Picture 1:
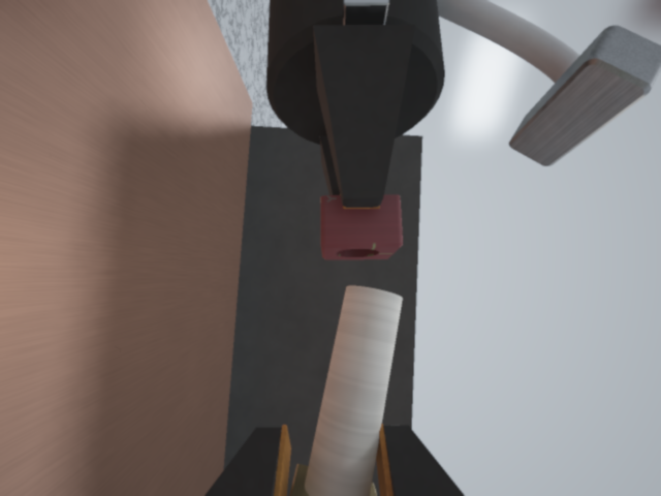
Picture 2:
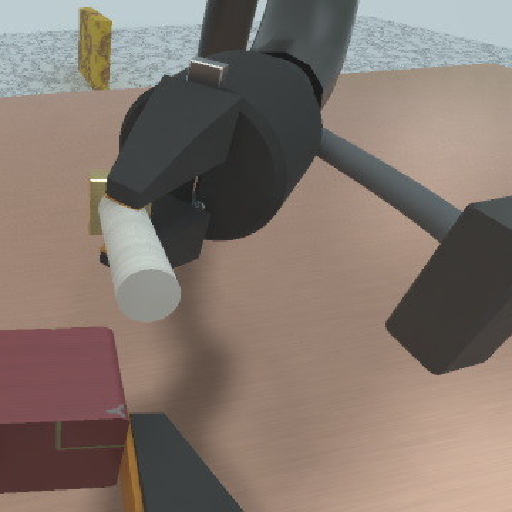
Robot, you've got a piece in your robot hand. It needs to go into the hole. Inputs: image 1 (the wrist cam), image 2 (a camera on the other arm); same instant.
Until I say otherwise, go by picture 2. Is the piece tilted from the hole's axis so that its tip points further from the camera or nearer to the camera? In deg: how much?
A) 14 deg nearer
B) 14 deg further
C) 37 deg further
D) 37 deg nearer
A

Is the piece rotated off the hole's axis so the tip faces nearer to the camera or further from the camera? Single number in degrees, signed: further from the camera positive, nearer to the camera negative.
-14

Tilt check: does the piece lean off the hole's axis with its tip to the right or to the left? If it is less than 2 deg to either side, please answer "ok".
ok
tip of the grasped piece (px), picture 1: [373, 293]
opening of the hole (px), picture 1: [357, 253]
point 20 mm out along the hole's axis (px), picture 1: [358, 300]
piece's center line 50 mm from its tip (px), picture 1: [341, 462]
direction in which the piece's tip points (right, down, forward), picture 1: [0.22, -0.95, 0.24]
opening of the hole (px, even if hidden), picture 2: [55, 367]
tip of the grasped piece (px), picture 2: [148, 296]
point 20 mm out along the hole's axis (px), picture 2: [52, 302]
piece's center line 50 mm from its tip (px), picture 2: [123, 216]
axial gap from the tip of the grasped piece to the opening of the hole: 19 mm
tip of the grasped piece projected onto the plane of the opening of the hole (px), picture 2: [165, 356]
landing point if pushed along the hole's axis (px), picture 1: [371, 237]

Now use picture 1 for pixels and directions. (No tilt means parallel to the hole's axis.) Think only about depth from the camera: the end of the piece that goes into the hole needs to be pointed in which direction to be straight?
Toward the camera

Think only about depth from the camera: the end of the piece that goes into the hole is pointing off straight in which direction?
Away from the camera
